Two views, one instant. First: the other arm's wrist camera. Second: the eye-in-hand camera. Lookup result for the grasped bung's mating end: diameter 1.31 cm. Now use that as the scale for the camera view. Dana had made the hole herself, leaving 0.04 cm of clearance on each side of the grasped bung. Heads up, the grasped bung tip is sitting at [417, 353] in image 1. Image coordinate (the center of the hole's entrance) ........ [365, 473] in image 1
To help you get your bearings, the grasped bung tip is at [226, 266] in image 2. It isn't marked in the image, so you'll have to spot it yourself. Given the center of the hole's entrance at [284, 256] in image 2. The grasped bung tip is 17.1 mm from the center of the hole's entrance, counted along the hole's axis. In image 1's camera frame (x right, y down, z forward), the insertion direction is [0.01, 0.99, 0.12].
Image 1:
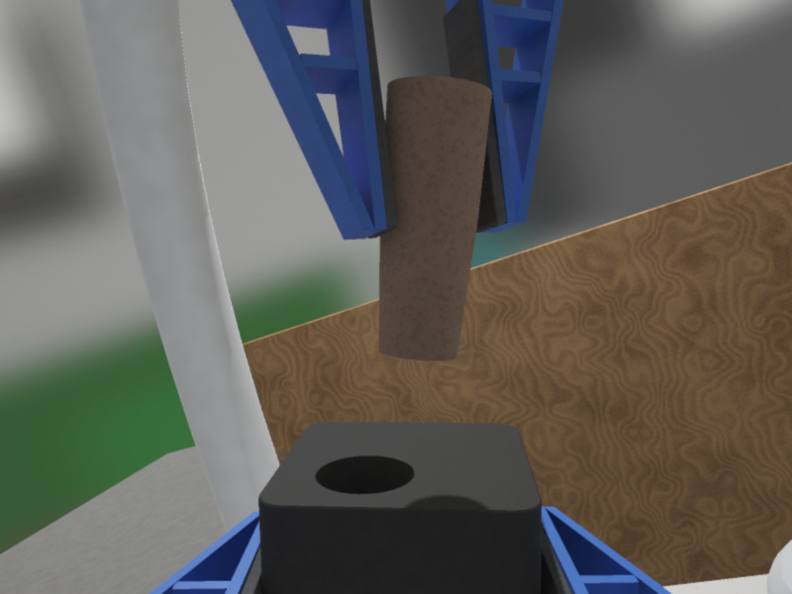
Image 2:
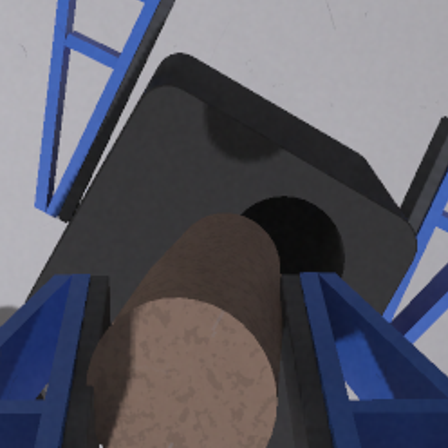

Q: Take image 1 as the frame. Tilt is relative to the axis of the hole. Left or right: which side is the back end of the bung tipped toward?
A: Right
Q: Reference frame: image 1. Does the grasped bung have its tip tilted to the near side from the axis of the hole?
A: Yes
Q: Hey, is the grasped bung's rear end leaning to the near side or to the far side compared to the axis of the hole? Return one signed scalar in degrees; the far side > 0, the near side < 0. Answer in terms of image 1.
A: 2
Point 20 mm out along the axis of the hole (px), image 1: [362, 333]
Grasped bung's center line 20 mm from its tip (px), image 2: [204, 328]
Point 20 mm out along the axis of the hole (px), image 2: [295, 309]
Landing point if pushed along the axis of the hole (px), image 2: [226, 226]
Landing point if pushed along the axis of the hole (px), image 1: [418, 473]
